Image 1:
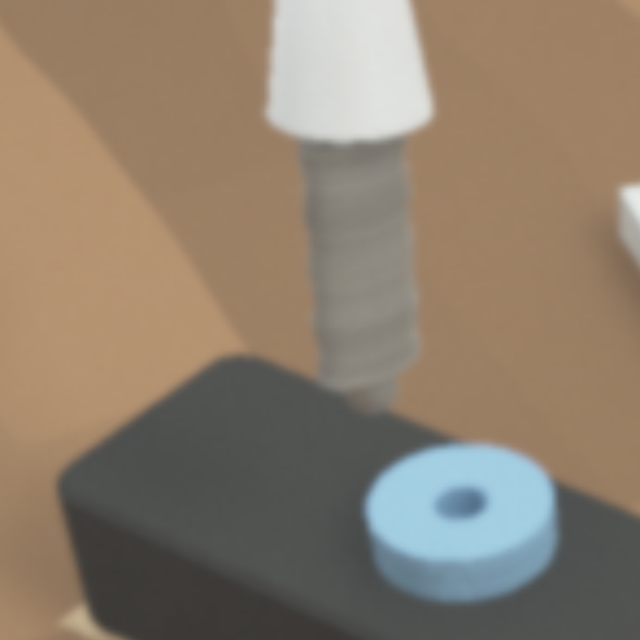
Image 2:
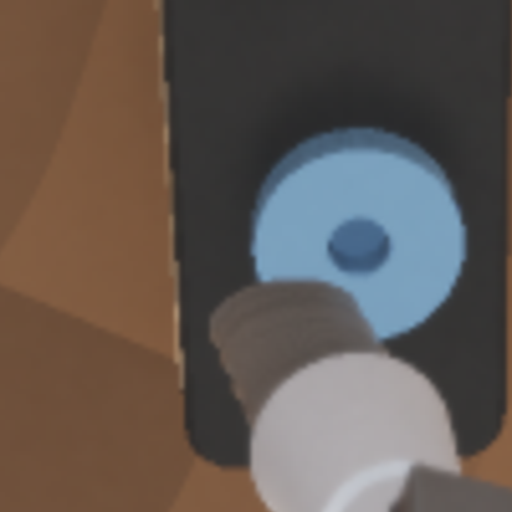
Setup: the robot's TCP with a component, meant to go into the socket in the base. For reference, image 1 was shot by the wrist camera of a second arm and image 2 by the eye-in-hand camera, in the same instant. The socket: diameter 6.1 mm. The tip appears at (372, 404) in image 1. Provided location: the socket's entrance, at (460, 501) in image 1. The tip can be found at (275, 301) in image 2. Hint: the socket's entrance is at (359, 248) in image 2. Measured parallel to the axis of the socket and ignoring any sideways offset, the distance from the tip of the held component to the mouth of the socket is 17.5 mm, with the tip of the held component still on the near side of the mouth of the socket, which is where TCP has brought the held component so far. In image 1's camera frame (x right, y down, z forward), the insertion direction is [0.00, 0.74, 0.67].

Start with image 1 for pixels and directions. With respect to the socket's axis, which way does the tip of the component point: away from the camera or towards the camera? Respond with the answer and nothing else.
towards
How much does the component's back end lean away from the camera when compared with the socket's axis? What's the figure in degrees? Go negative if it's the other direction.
9
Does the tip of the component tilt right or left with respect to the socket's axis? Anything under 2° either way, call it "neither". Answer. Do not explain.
left
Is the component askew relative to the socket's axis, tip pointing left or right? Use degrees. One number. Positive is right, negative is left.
-3
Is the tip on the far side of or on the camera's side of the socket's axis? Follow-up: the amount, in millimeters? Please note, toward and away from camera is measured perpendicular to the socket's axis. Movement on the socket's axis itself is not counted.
4.2 mm to the camera's side
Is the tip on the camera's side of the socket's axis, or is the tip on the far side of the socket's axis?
camera's side
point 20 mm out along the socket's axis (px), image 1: (442, 354)
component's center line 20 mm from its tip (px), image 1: (359, 226)
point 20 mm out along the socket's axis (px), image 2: (372, 338)
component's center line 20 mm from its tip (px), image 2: (319, 387)
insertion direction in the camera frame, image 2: [-0.03, -0.45, 0.89]
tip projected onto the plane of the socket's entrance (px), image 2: (270, 224)
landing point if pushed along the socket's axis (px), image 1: (390, 533)
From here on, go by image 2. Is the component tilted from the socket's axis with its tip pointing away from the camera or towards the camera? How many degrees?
3° away
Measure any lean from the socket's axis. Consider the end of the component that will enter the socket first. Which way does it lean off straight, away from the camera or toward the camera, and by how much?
Away from the camera, 3°
